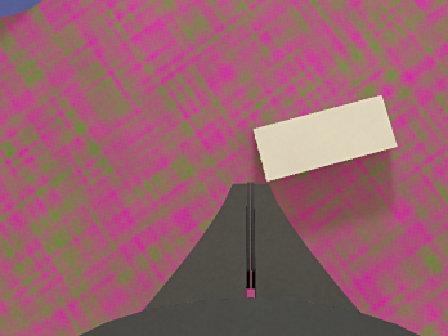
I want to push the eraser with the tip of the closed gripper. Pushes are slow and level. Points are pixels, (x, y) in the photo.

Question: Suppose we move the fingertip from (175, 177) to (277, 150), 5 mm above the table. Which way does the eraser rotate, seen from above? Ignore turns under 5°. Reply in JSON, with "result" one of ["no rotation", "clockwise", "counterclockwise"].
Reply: {"result": "no rotation"}
